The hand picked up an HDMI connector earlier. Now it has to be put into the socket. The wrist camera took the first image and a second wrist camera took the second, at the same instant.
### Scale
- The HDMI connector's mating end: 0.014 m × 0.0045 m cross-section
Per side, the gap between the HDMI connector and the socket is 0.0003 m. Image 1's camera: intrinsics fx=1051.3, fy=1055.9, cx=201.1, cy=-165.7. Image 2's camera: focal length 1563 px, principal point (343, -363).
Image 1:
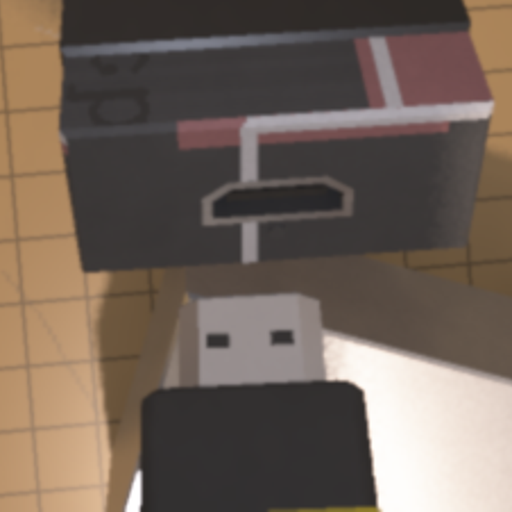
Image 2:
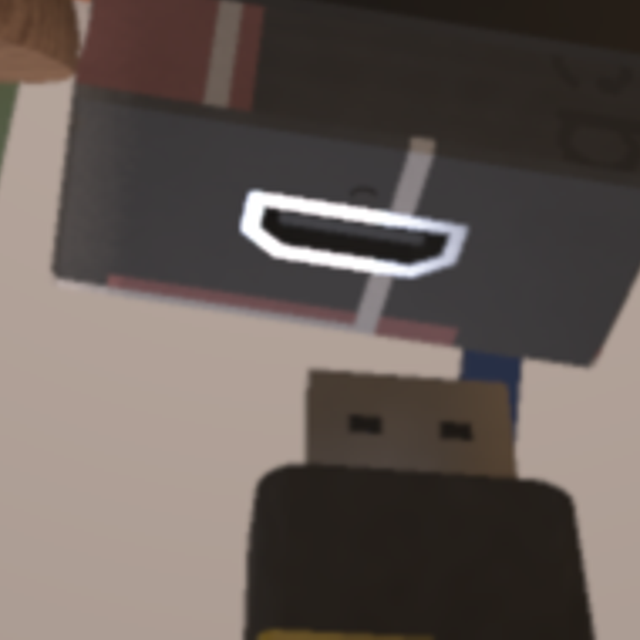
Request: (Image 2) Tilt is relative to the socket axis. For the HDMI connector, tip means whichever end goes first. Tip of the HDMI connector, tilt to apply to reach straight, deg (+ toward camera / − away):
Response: 8.2°

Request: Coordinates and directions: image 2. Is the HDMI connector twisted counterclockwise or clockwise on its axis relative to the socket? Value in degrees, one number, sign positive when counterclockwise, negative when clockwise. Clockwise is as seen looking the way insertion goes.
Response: +3.1

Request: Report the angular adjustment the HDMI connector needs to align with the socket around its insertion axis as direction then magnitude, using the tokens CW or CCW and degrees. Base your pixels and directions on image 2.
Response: CW 3.1

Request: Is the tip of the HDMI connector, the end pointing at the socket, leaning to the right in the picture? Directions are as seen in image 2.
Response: No

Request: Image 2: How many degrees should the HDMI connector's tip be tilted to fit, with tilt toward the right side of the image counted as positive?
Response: 3.8°
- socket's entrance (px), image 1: (277, 200)
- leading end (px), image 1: (248, 303)
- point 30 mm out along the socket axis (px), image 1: (317, 497)
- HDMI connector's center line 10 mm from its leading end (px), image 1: (254, 412)
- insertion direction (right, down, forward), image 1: [-0.06, -0.57, 0.82]
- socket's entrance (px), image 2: (351, 237)
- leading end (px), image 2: (402, 395)
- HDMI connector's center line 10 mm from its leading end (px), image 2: (410, 530)
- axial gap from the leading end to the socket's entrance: 11.8 mm
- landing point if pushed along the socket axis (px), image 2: (406, 246)
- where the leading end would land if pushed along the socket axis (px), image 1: (238, 202)
